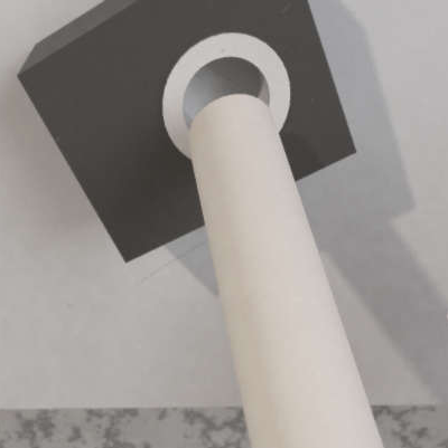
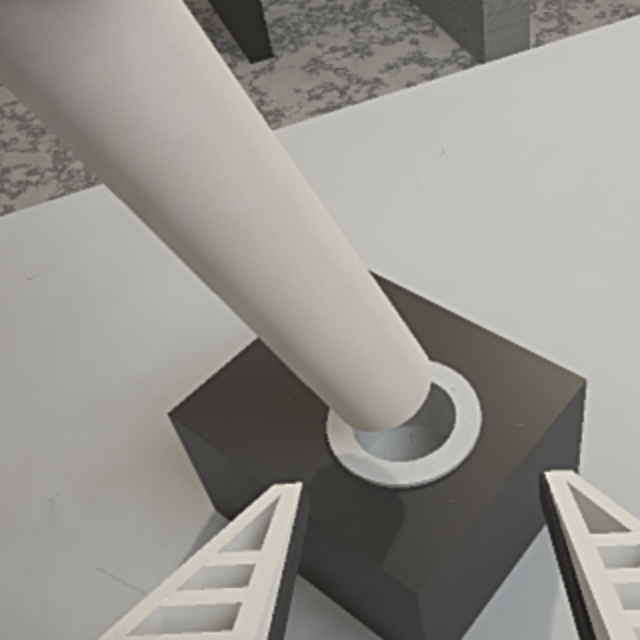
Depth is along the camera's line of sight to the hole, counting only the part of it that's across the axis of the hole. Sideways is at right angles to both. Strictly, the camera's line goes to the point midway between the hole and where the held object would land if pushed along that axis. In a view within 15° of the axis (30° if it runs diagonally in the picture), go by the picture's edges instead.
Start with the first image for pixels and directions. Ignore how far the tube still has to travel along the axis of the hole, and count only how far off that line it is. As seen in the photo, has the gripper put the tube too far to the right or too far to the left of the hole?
It has put it too far to the left.
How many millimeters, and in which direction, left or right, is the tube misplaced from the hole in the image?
1 mm, left
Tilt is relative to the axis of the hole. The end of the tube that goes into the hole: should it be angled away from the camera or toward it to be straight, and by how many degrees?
Away from the camera, 18.2°
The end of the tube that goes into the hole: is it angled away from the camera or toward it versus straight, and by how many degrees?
Toward the camera, 18.2°
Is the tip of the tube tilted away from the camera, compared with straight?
No
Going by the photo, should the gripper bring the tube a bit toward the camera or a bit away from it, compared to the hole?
A bit toward the camera, 4 mm.
